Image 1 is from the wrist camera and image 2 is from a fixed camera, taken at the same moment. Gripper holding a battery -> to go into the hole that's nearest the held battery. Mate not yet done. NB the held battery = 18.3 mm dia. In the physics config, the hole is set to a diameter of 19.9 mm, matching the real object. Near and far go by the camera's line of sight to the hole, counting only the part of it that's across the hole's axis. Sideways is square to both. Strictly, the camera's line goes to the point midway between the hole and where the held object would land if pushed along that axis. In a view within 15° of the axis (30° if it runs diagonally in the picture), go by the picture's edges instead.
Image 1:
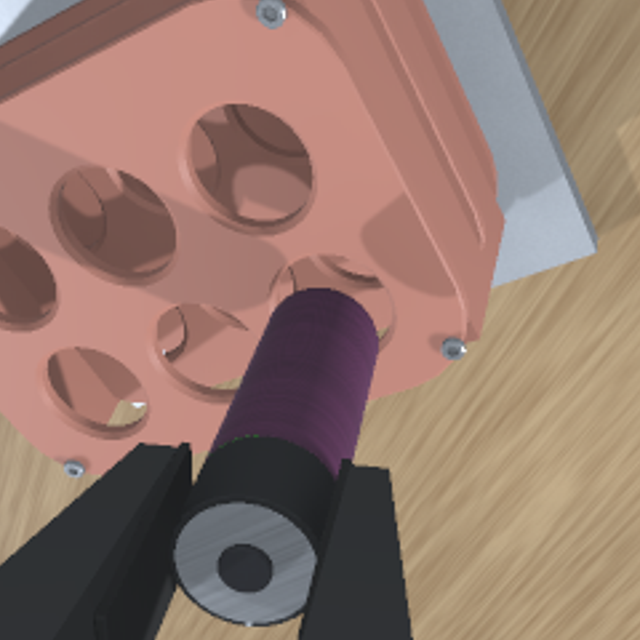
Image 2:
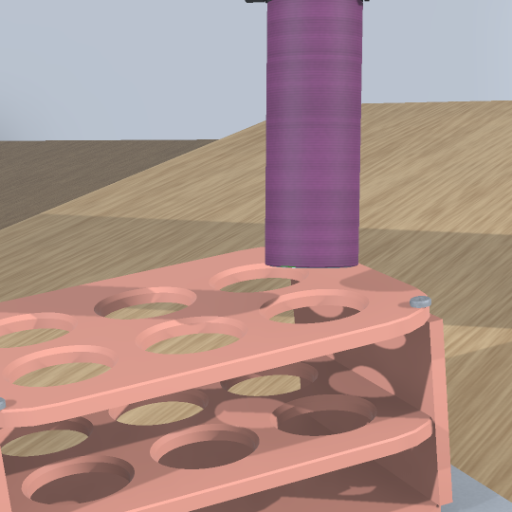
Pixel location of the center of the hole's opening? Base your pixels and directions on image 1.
[332, 310]
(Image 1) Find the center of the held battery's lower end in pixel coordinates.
[322, 341]
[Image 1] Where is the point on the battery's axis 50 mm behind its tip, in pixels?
[269, 498]
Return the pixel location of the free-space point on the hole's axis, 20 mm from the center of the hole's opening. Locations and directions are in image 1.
[304, 384]
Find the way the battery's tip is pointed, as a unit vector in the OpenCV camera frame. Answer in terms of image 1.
[0.06, -0.58, 0.82]
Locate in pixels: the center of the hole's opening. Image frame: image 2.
[313, 305]
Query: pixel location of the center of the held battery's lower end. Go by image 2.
[311, 266]
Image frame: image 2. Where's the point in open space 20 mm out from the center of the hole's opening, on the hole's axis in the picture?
[305, 207]
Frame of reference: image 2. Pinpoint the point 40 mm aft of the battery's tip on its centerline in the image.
[314, 58]
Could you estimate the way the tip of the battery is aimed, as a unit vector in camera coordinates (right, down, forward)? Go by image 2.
[0.00, 0.99, 0.12]
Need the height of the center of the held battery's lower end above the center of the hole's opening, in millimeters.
8 mm
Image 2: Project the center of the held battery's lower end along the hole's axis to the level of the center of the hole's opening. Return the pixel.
[314, 306]
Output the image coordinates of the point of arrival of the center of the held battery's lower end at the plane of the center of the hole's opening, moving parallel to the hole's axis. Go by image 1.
[333, 312]
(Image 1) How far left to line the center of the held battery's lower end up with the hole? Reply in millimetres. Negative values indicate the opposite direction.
0
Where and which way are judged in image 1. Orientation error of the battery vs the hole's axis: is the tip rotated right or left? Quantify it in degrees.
left, 0.7°
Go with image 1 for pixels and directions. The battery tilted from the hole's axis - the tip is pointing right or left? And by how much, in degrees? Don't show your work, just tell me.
left, 0.7°
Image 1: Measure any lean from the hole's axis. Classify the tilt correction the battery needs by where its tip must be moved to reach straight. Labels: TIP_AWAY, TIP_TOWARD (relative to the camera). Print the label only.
TIP_TOWARD
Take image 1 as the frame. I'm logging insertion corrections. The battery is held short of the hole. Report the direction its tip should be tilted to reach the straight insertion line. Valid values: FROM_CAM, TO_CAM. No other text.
TO_CAM
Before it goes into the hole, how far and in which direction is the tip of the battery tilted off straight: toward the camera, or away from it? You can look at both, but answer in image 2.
12.6° toward the camera
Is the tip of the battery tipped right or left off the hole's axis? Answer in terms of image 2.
left
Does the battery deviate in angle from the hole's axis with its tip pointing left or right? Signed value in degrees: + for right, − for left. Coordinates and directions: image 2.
-5.7
